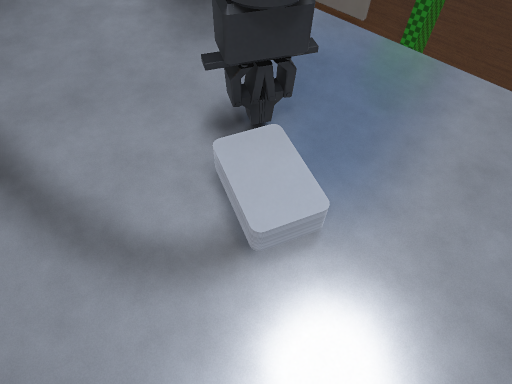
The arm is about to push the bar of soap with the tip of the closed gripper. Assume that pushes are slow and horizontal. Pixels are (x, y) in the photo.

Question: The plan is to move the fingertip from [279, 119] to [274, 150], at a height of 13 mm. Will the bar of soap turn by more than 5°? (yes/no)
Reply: no
